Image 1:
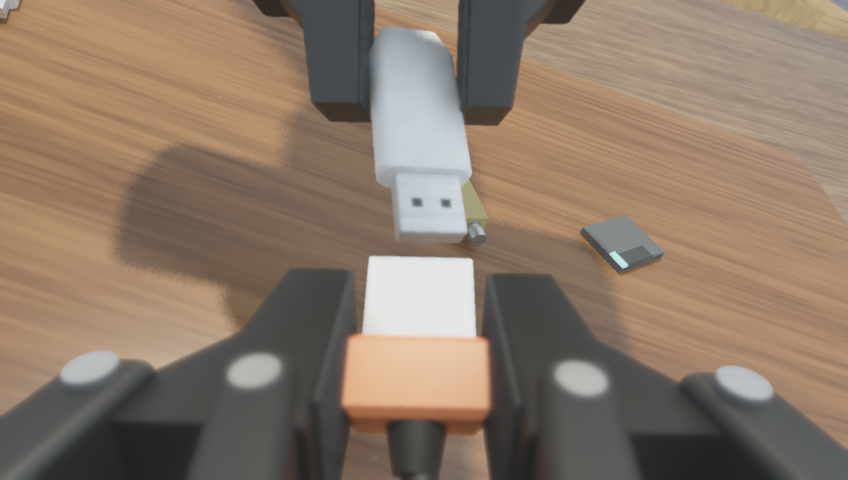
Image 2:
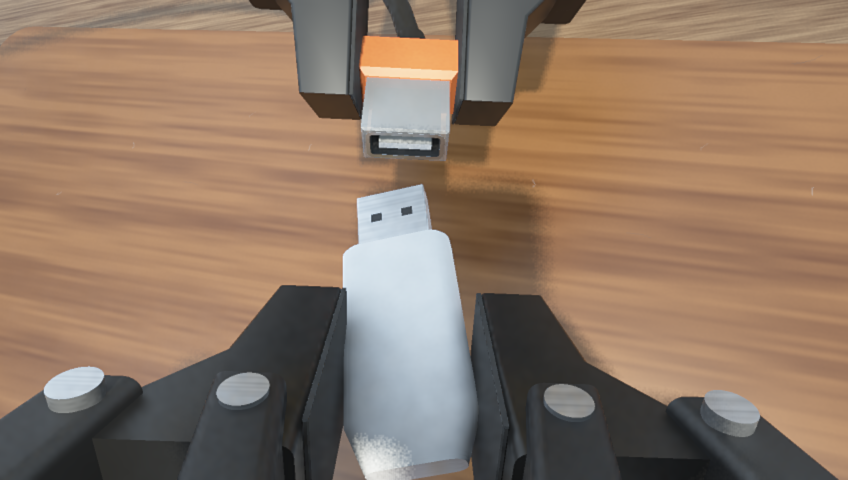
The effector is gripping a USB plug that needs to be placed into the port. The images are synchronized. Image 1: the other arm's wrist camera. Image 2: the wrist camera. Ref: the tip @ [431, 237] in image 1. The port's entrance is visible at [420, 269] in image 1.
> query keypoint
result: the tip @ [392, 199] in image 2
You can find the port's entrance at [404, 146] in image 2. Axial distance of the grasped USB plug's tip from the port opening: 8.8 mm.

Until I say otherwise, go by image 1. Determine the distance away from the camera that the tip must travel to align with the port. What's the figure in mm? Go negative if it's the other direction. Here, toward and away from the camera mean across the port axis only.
-4

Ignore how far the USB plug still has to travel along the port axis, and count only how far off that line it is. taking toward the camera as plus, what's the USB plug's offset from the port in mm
-4 mm

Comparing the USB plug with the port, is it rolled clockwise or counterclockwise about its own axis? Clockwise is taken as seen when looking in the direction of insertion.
Counterclockwise

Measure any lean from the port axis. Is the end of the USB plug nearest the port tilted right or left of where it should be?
right

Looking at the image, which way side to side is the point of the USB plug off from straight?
Right

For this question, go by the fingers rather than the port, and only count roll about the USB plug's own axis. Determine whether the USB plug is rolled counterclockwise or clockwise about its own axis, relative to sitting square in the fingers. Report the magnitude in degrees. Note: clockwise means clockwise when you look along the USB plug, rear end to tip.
14° counterclockwise

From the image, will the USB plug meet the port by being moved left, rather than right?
Yes

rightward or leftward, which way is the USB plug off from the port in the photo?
rightward

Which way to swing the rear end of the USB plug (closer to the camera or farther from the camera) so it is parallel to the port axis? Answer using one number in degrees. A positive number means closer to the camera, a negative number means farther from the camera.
-9

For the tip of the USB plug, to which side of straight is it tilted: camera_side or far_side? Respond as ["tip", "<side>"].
["tip", "far_side"]

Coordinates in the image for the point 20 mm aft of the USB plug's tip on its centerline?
[420, 142]

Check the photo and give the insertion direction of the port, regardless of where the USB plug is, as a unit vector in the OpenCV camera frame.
[-0.02, 0.84, -0.55]

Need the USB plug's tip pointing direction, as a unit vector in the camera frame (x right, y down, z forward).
[0.10, 0.90, -0.41]

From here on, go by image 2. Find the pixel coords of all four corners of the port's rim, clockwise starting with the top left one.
[369, 134], [440, 137], [439, 157], [370, 154]

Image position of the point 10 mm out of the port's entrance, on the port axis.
[402, 190]

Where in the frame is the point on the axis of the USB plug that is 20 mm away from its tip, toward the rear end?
[400, 291]

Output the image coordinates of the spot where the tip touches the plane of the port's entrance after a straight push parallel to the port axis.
[395, 160]

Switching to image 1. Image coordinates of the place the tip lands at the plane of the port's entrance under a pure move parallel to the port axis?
[431, 282]

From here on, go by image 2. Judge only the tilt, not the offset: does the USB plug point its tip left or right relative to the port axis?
Left

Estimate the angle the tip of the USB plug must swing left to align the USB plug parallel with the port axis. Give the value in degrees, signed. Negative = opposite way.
-7
